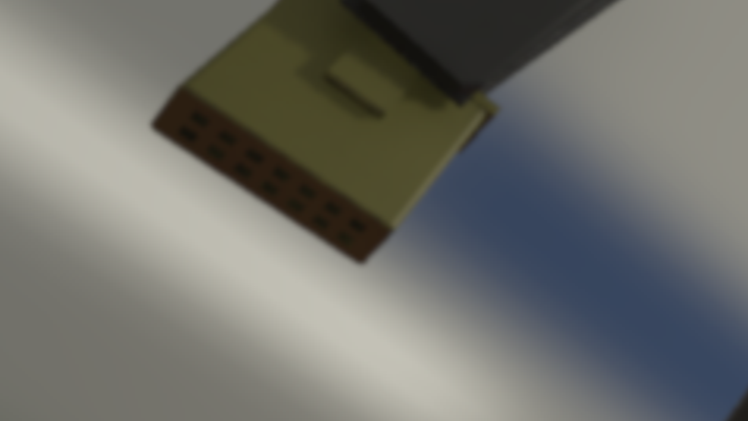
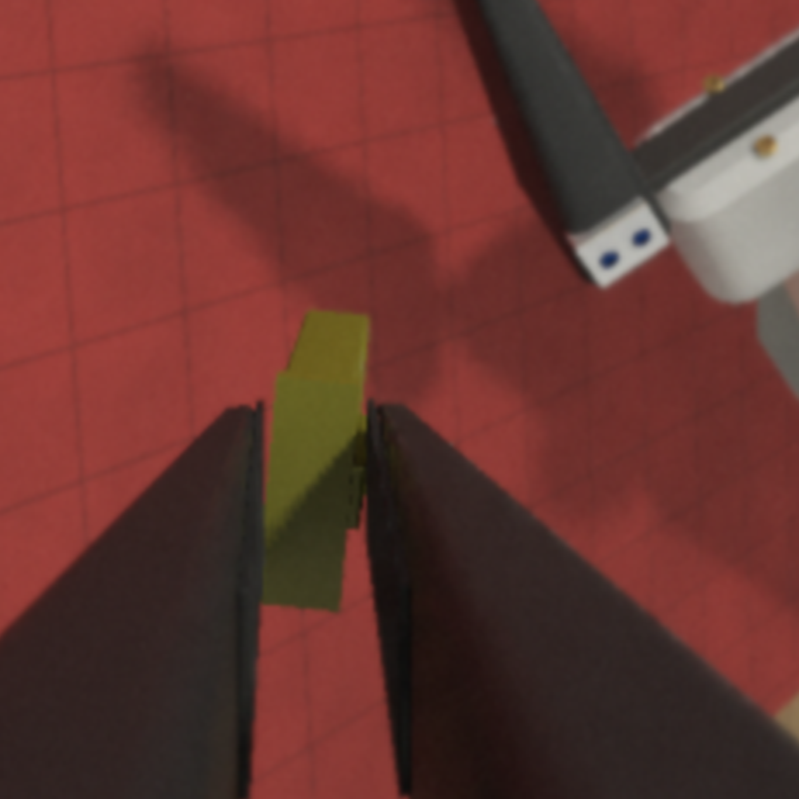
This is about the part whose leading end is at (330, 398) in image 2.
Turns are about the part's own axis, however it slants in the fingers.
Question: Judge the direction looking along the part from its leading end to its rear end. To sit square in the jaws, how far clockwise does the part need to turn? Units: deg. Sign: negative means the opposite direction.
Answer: 4.8

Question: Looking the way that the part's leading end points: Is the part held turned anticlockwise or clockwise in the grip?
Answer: Clockwise

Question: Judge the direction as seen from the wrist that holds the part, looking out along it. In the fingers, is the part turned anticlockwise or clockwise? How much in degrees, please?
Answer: 4.8° clockwise
